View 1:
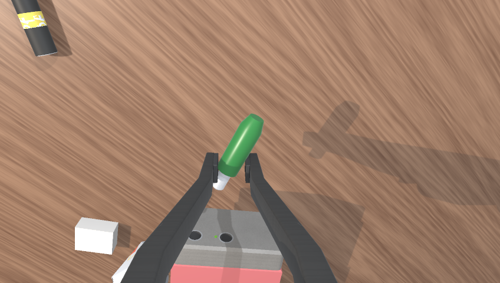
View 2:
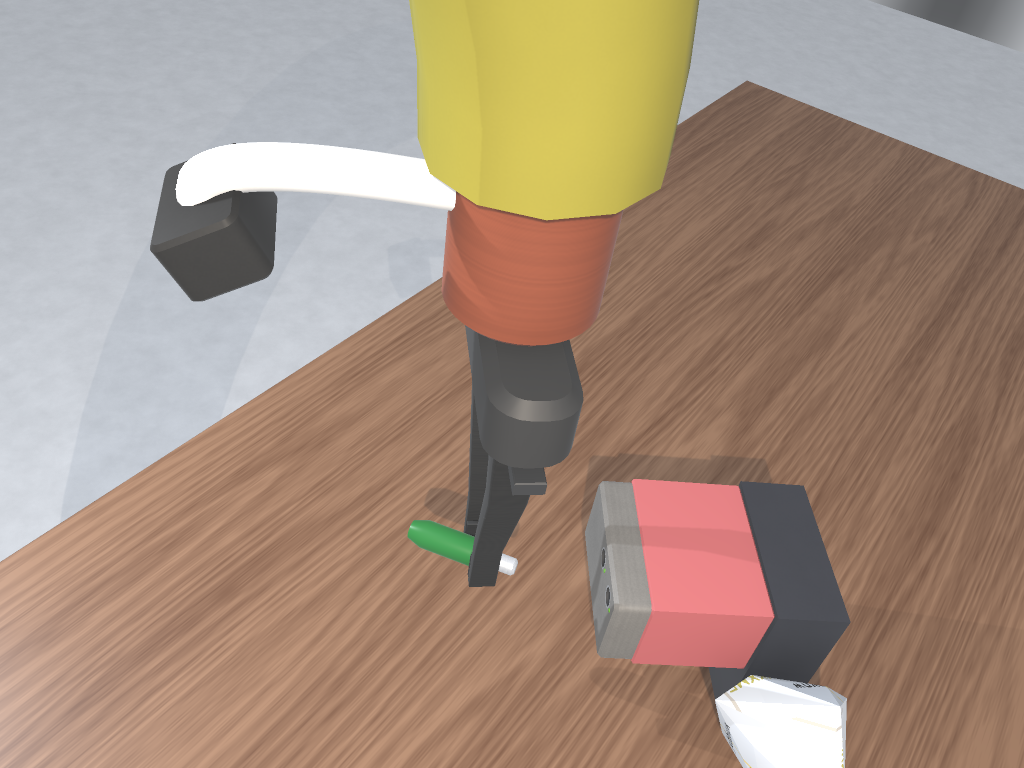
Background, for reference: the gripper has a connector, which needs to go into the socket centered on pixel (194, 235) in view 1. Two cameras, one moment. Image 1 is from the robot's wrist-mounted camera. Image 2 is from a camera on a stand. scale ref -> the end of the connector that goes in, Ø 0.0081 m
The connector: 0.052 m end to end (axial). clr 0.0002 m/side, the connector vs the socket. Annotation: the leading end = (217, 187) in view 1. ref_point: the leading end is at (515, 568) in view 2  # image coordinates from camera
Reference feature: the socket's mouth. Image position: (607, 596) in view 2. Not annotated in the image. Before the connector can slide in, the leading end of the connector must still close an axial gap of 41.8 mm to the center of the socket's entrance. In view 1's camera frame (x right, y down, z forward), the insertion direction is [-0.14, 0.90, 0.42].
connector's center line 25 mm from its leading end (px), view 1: (235, 155)
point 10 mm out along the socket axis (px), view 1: (195, 223)
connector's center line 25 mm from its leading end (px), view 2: (464, 548)
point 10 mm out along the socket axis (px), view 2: (586, 595)
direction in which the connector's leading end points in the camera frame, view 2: [0.94, 0.32, -0.14]
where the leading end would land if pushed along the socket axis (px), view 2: (606, 573)
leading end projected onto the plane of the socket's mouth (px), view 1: (211, 238)
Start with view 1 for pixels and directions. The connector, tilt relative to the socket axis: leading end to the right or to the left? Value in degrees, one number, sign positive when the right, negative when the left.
-20
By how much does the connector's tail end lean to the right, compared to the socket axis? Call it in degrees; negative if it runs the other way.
+20
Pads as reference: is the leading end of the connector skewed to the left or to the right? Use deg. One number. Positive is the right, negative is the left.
-26
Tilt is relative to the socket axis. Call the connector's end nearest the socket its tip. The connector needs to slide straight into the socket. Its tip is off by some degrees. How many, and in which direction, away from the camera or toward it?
2 degrees, away from the camera.
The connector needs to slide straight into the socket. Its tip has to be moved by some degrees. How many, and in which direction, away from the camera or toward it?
2 degrees, toward the camera.
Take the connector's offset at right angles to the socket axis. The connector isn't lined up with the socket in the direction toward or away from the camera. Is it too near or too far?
Too near
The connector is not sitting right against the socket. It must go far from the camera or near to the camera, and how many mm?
Far from the camera, by 2 mm.
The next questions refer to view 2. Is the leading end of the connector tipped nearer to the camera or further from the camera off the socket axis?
nearer
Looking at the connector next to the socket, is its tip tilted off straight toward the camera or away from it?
Its tip is tilted off toward the camera.
